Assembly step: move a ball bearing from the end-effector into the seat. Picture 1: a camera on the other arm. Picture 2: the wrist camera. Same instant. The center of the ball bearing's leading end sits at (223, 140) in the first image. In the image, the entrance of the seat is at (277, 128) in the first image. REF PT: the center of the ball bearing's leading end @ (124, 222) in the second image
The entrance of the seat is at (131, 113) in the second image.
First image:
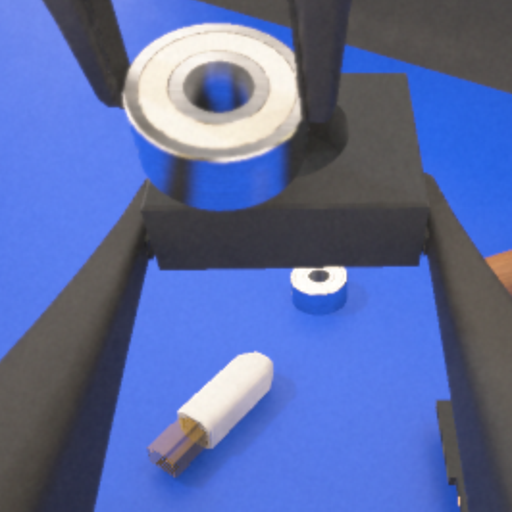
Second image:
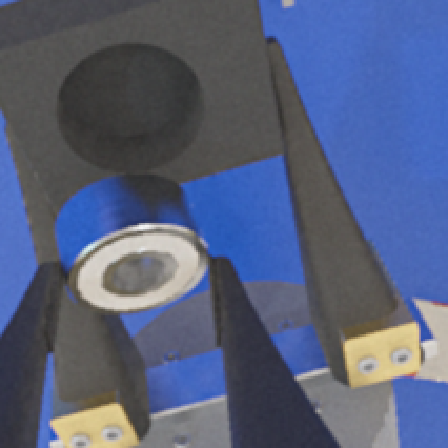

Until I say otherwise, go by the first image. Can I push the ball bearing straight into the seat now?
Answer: Not yet. Swing the ball bearing's rear end 3° left and 10° to the far side, pivoting on its leading end. Move the ball bearing 9 mm right and 14 mm to the far side. Then guide it straight in.
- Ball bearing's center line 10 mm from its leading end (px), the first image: (219, 94)
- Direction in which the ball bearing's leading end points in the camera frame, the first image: [-0.11, 0.53, 0.84]
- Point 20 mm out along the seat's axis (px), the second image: (144, 186)
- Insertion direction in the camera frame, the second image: [-0.15, -0.73, 0.67]
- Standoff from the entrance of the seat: 10 mm
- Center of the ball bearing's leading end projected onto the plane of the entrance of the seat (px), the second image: (120, 186)
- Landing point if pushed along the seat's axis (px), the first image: (231, 188)
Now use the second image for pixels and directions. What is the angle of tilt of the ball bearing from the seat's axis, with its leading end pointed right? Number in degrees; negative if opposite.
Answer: -6
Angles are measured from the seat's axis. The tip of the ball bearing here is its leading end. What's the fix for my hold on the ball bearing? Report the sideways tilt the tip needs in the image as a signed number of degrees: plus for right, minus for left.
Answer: 6°
